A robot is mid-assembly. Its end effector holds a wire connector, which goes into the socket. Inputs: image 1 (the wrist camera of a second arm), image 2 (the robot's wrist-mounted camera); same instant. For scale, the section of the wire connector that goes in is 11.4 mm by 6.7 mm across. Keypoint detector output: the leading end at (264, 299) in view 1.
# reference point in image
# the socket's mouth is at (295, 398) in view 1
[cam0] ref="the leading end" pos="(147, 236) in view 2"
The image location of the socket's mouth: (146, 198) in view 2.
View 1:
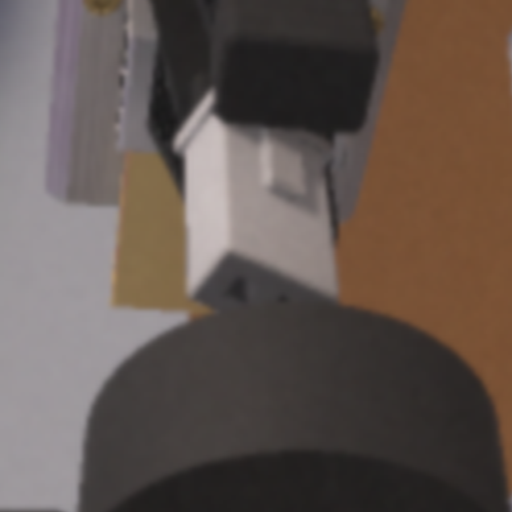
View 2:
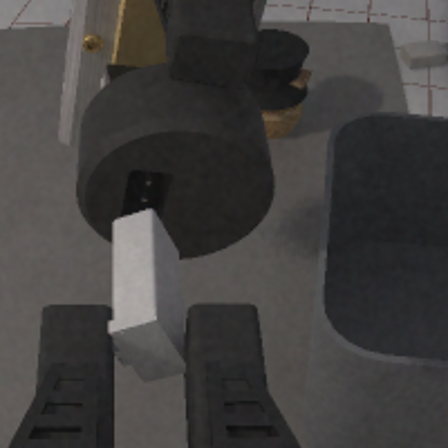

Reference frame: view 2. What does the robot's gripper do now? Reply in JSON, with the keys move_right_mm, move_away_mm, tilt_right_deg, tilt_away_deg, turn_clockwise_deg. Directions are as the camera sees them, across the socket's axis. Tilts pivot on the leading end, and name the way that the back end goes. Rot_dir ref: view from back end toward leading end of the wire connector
{"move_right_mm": 0.0, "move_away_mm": 2.5, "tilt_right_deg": 0, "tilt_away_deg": 2, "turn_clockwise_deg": 32}
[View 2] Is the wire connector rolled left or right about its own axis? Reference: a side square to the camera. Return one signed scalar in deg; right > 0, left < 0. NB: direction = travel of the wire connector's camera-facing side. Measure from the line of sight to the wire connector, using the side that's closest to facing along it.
-22
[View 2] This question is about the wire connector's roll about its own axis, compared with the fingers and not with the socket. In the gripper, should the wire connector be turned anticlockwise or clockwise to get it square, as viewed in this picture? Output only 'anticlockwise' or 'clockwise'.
clockwise
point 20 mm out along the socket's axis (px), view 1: (290, 234)
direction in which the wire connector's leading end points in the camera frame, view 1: [0.04, 0.76, -0.65]
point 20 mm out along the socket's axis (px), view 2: (148, 292)
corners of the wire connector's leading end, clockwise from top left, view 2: (111, 219), (152, 206), (180, 253), (141, 265)
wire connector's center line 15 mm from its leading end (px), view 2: (149, 312)
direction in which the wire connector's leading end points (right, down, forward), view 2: [0.00, -0.76, 0.65]
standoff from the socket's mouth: 11 mm
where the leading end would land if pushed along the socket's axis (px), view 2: (146, 187)
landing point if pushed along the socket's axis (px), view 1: (264, 394)
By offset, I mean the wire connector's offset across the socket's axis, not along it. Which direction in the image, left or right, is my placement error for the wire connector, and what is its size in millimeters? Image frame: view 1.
Left, 2 mm
